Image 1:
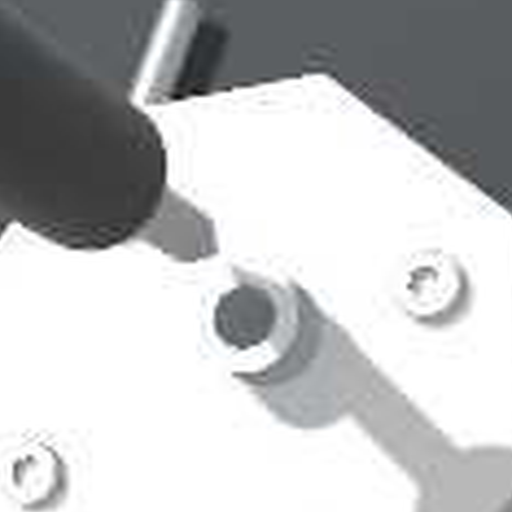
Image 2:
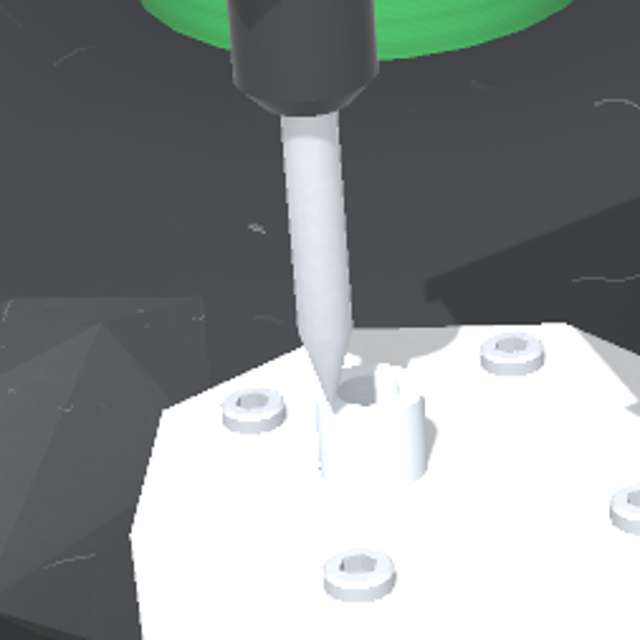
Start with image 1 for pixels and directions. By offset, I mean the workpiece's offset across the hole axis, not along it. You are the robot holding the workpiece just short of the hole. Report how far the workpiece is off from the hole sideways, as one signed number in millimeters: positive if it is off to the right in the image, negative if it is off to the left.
-1.8 mm
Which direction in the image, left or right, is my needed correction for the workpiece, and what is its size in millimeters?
Right, 1.8 mm
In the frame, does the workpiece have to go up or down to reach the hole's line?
It has to go down in the frame.
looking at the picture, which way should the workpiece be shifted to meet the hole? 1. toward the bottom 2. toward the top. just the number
1
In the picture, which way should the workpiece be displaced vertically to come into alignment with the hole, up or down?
Down
